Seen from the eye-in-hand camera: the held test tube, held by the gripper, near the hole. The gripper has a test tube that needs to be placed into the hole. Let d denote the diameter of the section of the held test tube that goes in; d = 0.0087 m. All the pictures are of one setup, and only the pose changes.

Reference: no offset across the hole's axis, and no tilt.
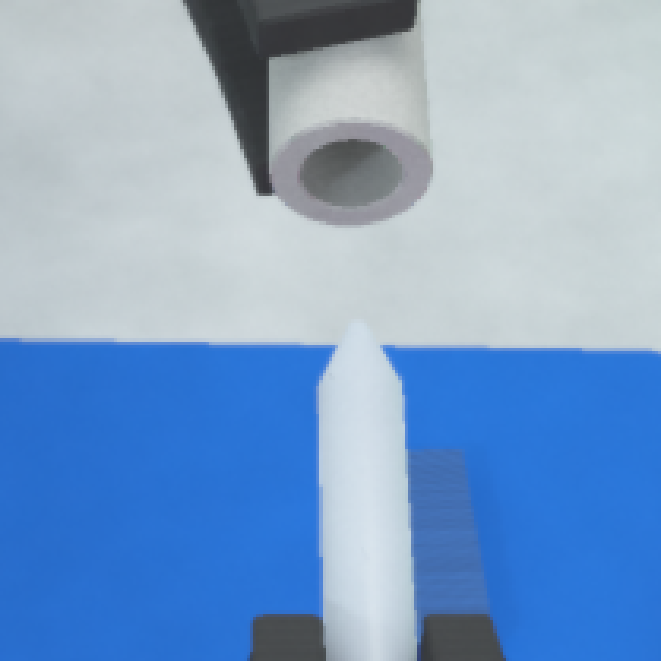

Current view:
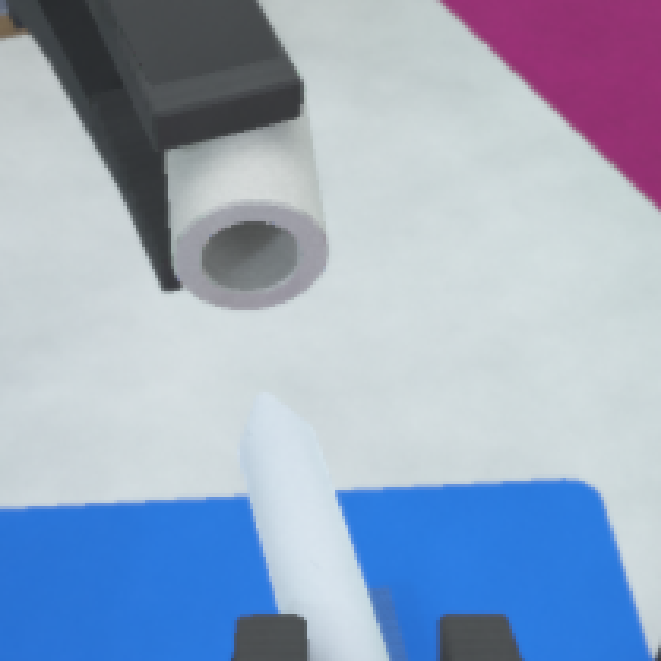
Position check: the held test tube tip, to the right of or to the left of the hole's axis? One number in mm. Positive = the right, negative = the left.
-0.2
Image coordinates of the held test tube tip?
[263, 400]
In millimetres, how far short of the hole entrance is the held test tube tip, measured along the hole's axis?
20.4 mm

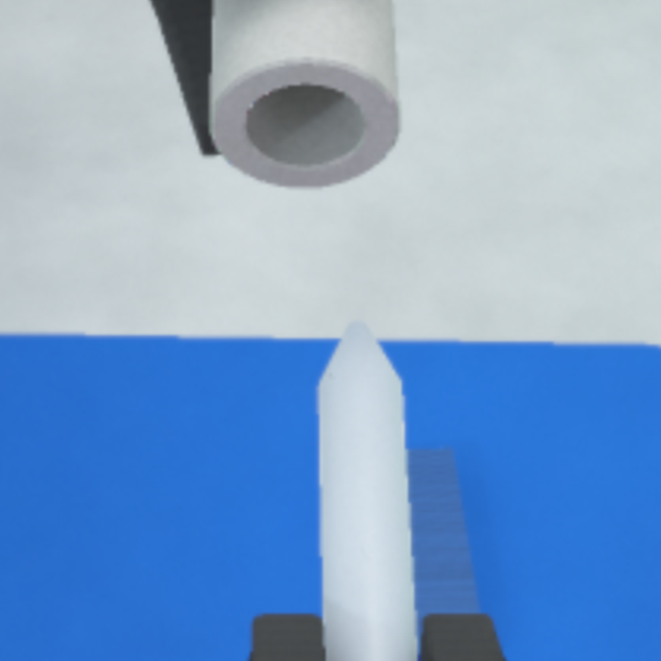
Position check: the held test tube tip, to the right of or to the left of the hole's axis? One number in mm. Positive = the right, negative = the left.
+4.7
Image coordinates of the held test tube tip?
[357, 327]
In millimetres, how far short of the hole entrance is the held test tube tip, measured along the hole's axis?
6.7 mm

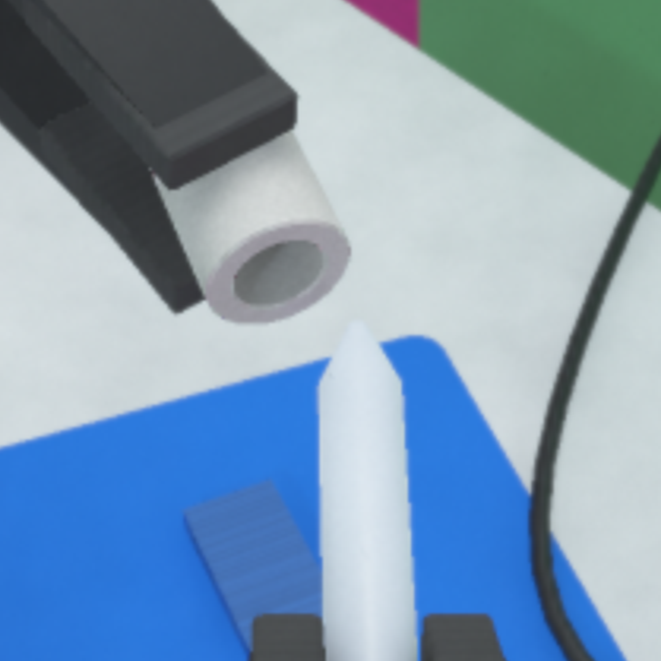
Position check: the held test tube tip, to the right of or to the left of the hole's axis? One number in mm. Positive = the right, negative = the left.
+5.4
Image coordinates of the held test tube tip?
[357, 327]
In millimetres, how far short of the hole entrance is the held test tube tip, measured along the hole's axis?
20.8 mm

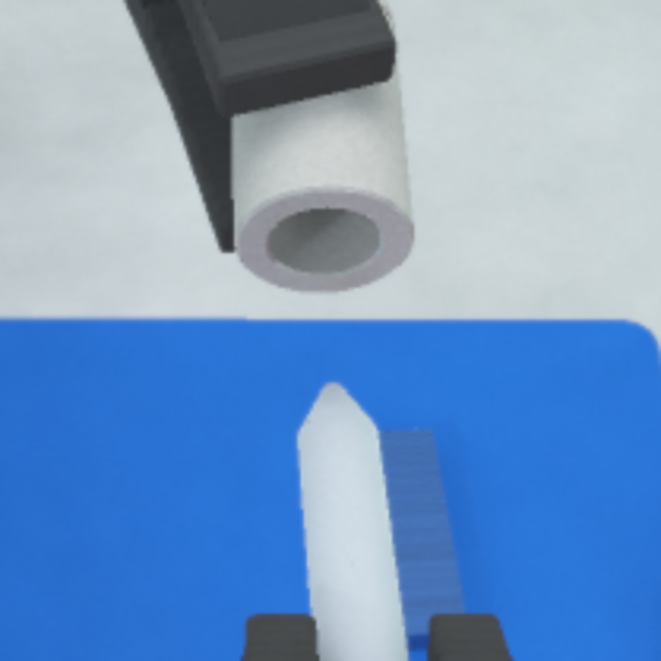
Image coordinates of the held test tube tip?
[332, 390]
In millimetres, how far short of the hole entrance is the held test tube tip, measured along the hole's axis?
5.8 mm

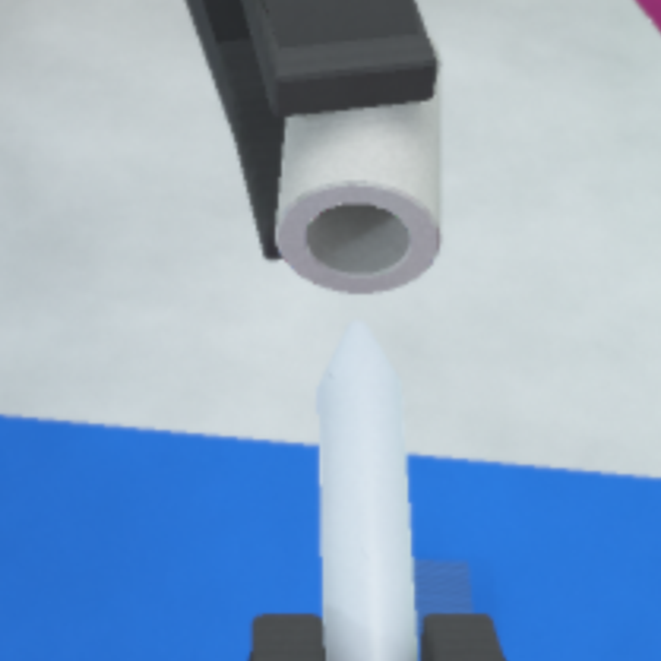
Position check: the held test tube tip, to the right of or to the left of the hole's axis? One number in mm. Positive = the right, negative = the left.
+0.5
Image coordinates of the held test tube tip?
[357, 327]
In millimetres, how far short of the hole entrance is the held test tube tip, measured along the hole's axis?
14.0 mm

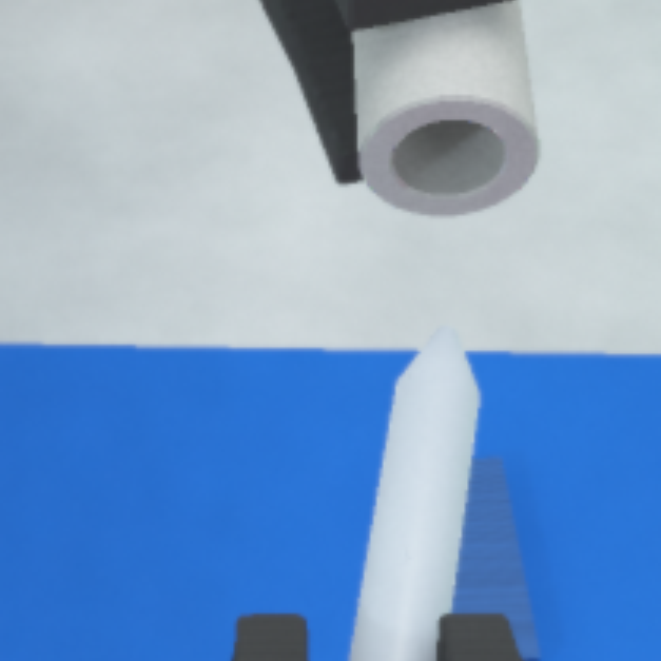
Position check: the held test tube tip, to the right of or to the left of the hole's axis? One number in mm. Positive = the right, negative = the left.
-1.7
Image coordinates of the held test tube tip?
[446, 332]
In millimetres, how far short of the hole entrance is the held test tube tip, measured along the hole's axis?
11.0 mm

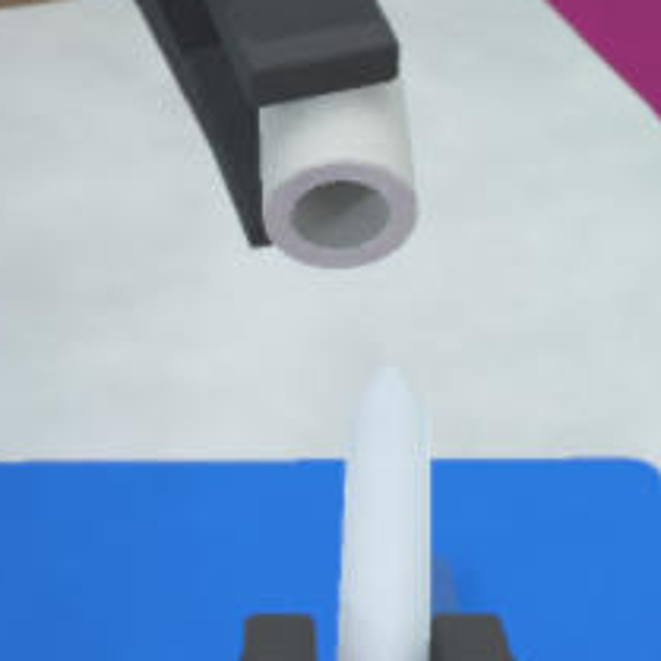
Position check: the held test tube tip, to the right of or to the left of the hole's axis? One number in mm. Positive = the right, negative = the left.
+4.0
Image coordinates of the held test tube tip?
[390, 373]
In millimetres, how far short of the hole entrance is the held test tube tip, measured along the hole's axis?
24.4 mm
